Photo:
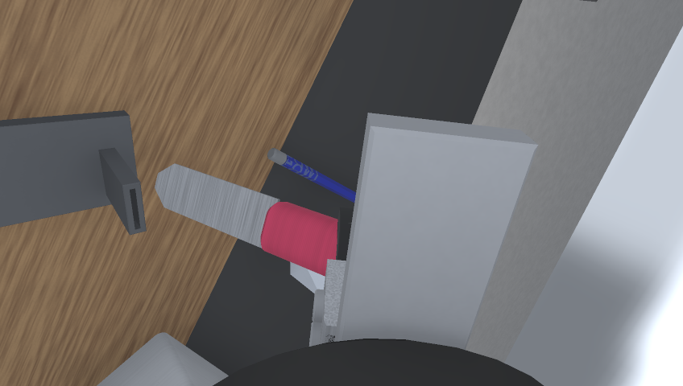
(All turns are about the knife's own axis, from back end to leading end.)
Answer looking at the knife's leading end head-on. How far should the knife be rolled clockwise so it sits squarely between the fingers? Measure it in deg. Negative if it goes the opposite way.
23.5
